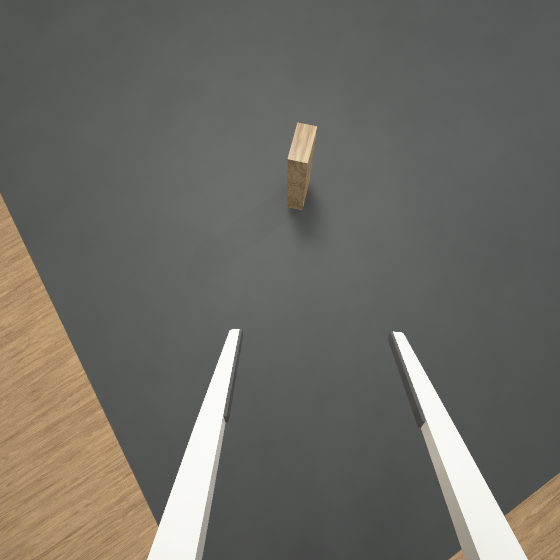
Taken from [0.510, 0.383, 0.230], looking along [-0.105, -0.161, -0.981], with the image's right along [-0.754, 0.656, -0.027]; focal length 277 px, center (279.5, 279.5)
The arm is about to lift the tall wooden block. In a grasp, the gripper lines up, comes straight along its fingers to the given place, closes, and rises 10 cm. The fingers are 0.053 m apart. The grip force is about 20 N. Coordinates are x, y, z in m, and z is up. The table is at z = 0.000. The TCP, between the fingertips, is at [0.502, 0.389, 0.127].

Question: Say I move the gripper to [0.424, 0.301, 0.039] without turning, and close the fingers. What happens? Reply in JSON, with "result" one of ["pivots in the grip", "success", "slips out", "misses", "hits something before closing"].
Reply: {"result": "success"}

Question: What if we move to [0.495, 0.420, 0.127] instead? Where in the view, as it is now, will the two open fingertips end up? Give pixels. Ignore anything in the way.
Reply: [312, 386] and [465, 389]

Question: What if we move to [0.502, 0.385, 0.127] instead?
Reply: [235, 323] and [380, 326]

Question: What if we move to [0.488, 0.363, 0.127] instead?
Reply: [227, 255] and [364, 256]

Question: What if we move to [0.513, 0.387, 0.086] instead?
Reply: [235, 344] and [340, 345]
